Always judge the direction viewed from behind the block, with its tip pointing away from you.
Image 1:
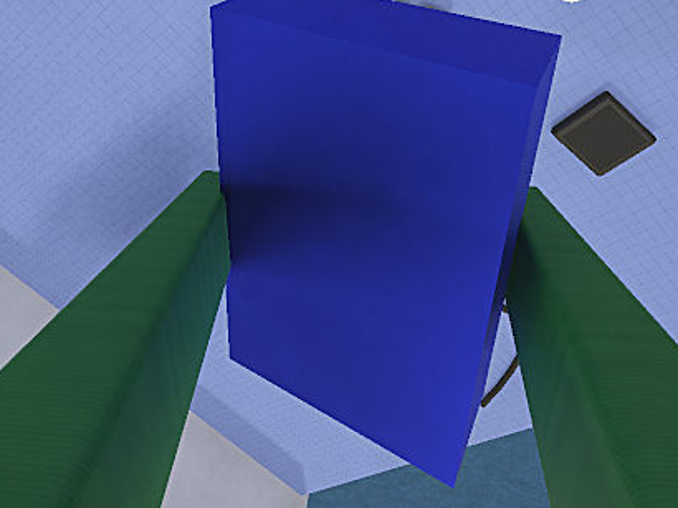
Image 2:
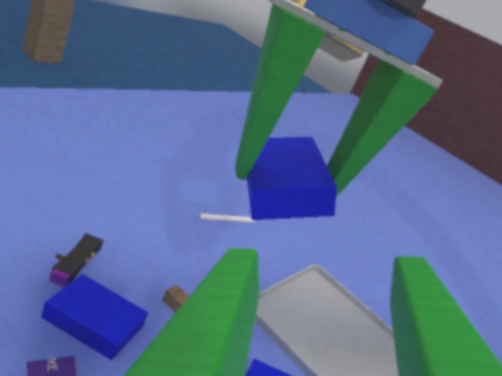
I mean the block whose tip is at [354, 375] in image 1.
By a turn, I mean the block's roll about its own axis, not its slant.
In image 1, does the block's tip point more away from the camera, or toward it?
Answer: Away
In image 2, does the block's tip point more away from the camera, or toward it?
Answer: Toward
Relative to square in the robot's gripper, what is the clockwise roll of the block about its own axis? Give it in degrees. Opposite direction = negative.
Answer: 24.8
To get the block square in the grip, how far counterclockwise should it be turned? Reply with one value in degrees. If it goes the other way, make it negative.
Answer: 24.8
